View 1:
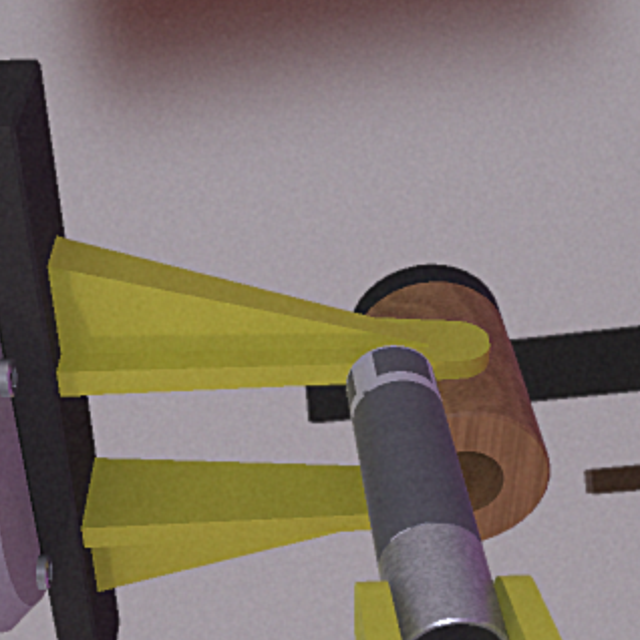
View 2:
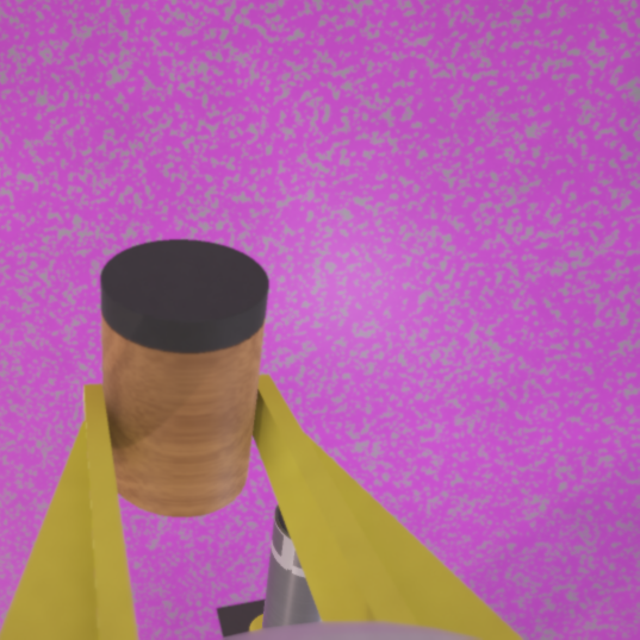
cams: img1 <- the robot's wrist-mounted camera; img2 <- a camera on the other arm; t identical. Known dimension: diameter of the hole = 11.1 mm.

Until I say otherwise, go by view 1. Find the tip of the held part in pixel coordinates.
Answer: (389, 380)
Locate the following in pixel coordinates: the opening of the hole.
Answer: (461, 483)
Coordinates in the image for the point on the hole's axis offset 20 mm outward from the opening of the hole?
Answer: (489, 597)
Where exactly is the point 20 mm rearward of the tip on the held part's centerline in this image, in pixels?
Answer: (414, 489)
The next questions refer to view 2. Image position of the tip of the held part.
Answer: (309, 517)
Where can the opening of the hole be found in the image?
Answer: (175, 464)
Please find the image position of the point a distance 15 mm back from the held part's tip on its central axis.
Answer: (300, 580)
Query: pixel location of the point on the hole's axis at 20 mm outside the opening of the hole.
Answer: (171, 547)
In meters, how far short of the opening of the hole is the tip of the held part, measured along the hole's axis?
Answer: 0.002 m
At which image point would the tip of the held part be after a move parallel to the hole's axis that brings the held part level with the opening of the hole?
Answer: (311, 506)
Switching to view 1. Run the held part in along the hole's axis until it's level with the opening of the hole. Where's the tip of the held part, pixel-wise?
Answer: (387, 368)
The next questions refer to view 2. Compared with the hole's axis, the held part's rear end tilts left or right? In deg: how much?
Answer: 1° right
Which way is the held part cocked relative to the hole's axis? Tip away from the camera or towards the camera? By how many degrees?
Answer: 1° towards
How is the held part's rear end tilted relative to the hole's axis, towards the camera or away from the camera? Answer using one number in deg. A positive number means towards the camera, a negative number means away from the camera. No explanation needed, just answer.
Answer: -1
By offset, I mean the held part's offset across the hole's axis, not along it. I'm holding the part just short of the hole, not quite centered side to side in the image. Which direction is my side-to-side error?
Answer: Rightward.
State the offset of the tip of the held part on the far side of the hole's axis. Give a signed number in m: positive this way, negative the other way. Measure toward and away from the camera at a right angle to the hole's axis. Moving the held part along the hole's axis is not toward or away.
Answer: -0.004
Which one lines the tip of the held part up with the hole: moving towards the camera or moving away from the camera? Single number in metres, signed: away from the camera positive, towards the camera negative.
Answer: 0.004
